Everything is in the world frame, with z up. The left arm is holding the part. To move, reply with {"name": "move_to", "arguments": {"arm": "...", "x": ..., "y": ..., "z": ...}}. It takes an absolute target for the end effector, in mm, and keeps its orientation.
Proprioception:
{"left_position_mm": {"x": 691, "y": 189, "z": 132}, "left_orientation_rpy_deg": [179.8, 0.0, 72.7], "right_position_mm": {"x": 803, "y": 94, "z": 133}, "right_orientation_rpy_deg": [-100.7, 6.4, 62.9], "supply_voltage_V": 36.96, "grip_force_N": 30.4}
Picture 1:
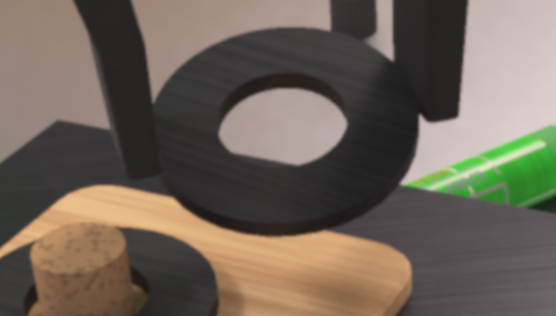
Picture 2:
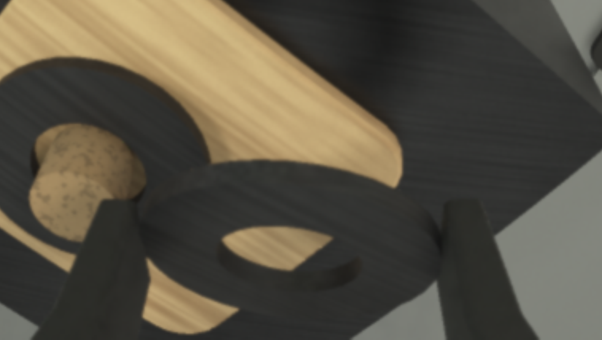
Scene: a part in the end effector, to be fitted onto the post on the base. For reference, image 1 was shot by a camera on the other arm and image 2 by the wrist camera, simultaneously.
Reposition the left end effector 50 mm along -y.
{"name": "move_to", "arguments": {"arm": "left", "x": 691, "y": 139, "z": 132}}
